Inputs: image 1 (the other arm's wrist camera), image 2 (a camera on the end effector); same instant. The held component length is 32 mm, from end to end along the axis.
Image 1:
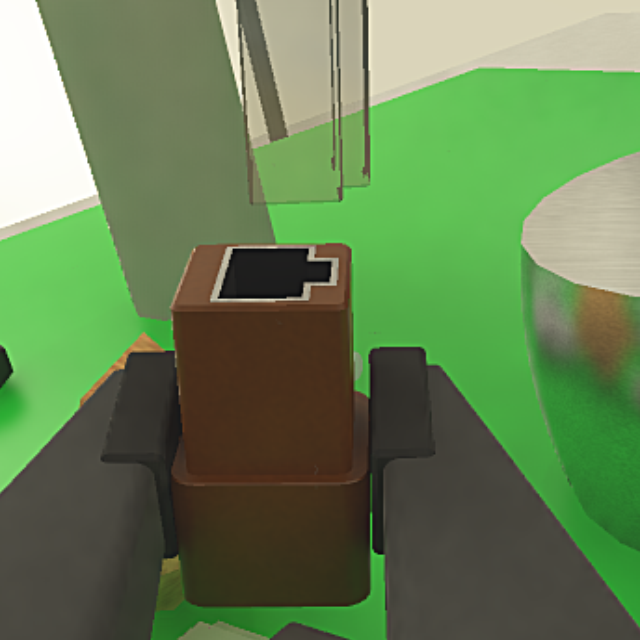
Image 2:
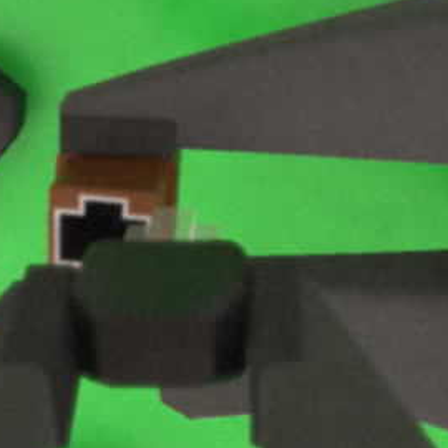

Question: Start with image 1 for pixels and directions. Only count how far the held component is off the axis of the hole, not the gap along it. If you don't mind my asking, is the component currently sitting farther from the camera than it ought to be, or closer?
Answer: closer
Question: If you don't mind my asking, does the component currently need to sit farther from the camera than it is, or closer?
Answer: farther
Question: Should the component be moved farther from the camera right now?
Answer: Yes
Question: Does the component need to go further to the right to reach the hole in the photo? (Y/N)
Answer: N
